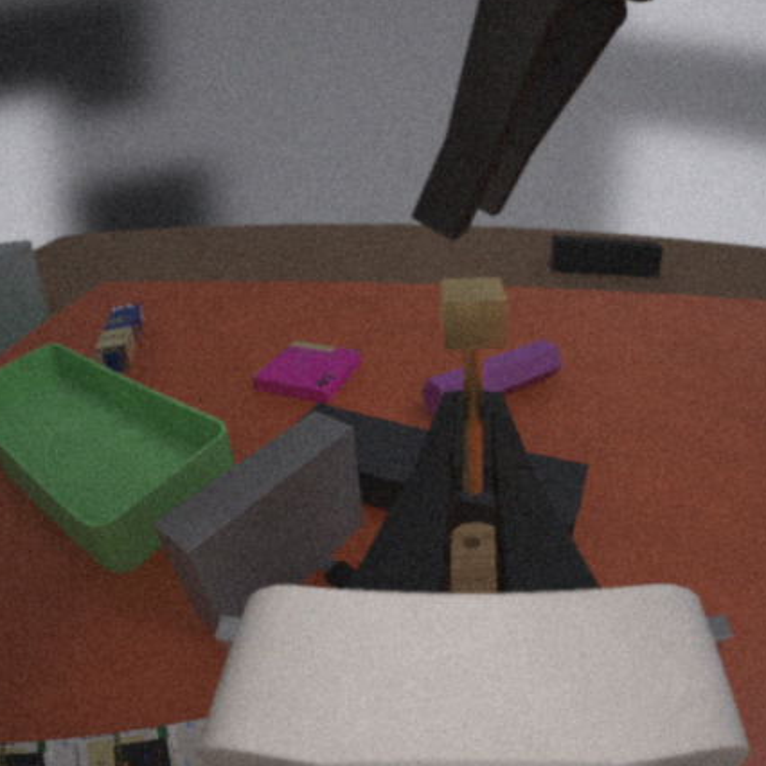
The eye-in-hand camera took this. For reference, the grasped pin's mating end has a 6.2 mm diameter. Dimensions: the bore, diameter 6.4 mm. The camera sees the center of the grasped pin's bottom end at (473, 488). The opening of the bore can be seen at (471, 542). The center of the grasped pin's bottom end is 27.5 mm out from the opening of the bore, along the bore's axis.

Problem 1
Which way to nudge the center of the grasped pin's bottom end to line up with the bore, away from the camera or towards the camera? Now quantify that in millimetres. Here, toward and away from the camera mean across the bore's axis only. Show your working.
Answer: Bottom at (473, 488), bore at (471, 542)
Gap along the axis ≈ 27.5 mm
Pushed straight in, it lands at (470, 541)
Its miss has a component of 1.0 px away from the camera
Scale that way ≈ 1.91 px/mm
Offset = 1.0 / 1.91 = 0.5 mm
=> 0.5 mm towards
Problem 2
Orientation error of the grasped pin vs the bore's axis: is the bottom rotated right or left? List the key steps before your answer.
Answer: Bottom at (473, 488)
50 mm back along its center line: (472, 362)
If it were straight, that would be at (479, 362)
The difference has a component of 6.5 px left
At about 3.37 px/mm, that's 6.5 / 3.37 = 1.9 mm
Its upper end leans asin(1.9 / 50) = 2° that way, so its bottom points right
=> Right
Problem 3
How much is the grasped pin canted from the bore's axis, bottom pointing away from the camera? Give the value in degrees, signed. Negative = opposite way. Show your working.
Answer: If it were straight, the grasped pin would be seen about 48° from end-on
It's seen about 48° from end-on
Its upper end leans 48 - 48 = 0°
=> 0
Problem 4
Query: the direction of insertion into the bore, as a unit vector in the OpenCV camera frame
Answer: [-0.03, 0.90, 0.44]
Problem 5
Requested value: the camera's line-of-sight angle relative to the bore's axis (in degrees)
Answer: 42
